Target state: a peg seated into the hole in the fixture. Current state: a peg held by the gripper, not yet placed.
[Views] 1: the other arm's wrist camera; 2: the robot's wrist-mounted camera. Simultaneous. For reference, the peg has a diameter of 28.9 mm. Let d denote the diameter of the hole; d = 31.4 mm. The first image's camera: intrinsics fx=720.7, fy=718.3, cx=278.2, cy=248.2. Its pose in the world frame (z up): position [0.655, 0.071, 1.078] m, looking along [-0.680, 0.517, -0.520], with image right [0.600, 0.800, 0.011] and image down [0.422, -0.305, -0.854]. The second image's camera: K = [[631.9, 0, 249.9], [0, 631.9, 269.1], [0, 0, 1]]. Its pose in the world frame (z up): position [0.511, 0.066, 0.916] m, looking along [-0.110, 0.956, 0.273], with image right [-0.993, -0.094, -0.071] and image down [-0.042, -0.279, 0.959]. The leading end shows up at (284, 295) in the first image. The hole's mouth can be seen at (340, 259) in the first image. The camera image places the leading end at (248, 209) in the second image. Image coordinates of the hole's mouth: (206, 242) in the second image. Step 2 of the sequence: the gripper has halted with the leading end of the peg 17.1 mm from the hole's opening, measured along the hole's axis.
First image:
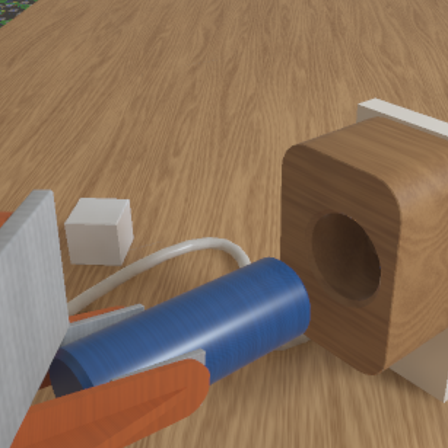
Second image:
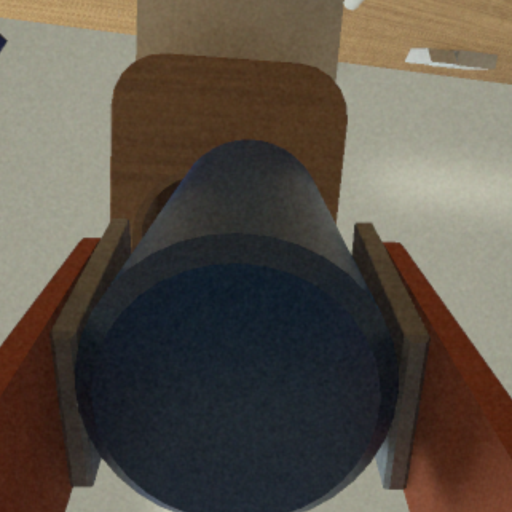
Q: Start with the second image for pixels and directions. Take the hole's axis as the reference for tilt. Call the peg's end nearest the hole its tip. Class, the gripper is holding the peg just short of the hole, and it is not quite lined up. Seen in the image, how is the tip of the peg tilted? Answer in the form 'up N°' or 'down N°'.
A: up 2°
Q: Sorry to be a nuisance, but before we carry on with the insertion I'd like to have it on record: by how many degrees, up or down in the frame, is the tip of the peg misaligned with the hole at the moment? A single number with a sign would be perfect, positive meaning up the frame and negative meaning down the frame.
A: +2°
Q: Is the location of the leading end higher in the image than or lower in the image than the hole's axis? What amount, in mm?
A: Higher, 11 mm
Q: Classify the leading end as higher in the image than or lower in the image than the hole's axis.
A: Higher
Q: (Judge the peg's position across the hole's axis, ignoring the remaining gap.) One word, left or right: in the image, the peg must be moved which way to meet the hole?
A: left
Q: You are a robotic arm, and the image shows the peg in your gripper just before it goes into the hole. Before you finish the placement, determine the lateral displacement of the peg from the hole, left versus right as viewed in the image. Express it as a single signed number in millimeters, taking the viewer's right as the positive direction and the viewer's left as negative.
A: +10 mm
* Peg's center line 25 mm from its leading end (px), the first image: (226, 324)
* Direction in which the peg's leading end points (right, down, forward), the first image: [0.73, -0.32, 0.60]
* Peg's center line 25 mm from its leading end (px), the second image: (246, 241)
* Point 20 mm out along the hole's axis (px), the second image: (200, 264)
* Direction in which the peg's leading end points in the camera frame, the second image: [0.01, -0.30, 0.95]
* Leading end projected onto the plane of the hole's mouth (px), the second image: (248, 196)
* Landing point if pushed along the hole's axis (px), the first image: (320, 276)
